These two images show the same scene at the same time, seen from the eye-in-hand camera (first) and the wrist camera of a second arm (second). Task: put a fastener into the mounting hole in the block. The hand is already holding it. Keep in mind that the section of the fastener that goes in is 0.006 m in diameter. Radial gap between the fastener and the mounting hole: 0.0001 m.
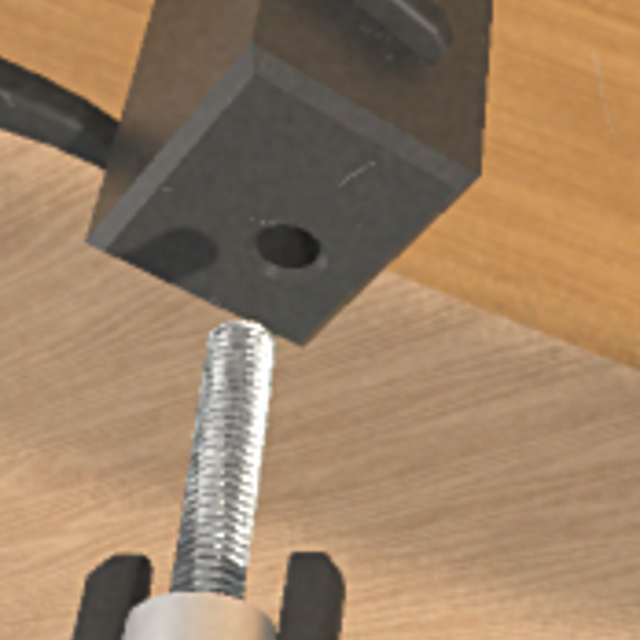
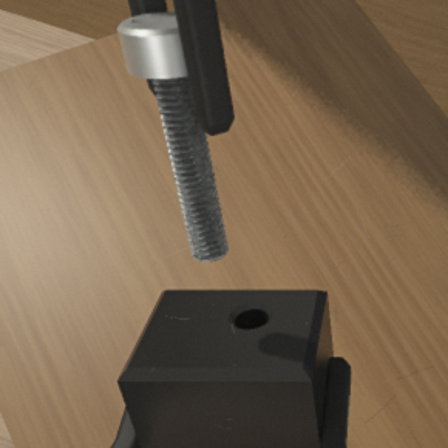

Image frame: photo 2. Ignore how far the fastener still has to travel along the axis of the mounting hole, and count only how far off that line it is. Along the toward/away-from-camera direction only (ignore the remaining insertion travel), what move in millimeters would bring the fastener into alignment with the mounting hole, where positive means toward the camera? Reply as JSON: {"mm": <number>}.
{"mm": -3.0}
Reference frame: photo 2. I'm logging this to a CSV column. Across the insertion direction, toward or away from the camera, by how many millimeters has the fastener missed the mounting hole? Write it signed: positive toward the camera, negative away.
3.0
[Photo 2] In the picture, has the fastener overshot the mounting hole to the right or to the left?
It has overshot to the left.
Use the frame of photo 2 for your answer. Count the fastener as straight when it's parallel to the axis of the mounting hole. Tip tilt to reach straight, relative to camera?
2° away from the camera.
